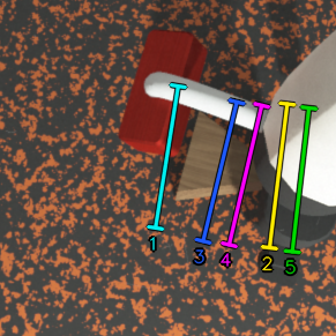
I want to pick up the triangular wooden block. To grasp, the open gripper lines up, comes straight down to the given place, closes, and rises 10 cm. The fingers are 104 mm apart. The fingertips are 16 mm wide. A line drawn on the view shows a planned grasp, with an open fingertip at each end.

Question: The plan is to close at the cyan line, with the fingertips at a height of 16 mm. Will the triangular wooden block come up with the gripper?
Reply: No
